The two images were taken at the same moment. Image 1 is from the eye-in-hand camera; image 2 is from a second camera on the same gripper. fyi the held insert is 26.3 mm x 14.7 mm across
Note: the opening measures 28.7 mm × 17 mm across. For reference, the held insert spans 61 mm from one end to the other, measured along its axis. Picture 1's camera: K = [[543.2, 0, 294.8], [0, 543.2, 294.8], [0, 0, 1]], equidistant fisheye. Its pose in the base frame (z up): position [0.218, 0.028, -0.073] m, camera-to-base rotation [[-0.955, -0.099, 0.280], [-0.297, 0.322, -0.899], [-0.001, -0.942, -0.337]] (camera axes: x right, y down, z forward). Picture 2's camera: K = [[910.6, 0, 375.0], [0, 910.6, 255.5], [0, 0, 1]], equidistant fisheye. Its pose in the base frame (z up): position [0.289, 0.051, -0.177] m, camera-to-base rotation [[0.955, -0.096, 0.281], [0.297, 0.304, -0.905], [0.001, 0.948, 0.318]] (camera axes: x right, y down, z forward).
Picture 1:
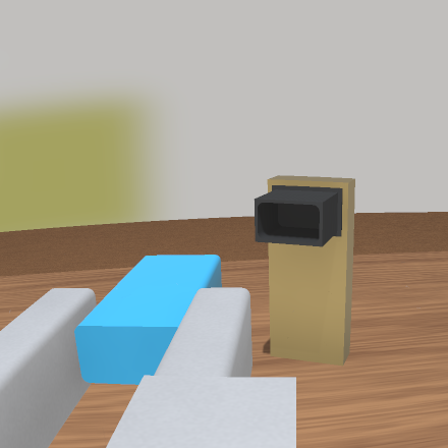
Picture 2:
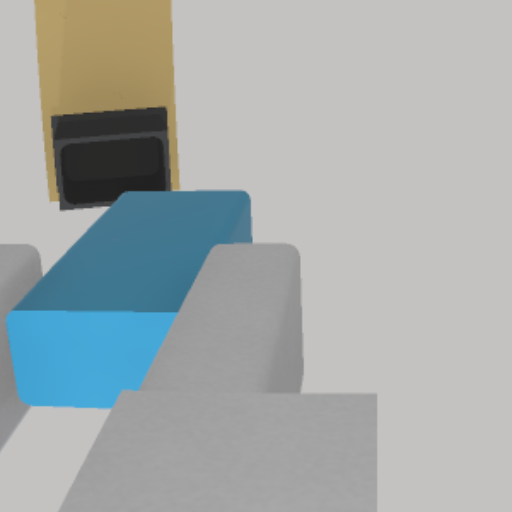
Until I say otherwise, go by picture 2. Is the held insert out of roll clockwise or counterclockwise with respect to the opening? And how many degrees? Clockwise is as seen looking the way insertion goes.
0°
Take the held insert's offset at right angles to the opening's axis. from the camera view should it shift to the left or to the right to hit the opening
to the left
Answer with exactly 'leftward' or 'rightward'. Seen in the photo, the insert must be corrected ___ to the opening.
leftward
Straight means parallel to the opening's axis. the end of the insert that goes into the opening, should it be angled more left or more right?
left
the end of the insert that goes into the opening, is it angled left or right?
right
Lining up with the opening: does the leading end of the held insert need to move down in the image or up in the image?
down
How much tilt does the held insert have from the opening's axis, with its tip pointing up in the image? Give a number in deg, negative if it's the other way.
1
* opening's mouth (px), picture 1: (287, 222)
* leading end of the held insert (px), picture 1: (182, 276)
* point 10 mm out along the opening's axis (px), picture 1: (280, 227)
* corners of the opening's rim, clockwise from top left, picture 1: (257, 202), (319, 205), (319, 243), (257, 239)
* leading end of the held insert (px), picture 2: (186, 226)
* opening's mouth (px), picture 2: (113, 170)
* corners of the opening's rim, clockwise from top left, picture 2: (59, 144), (163, 135), (166, 196), (64, 205)
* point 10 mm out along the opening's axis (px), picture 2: (114, 178)
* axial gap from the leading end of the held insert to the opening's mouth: 7.34 cm
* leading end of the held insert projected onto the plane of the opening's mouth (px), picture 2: (159, 153)
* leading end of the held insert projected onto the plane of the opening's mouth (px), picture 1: (260, 228)
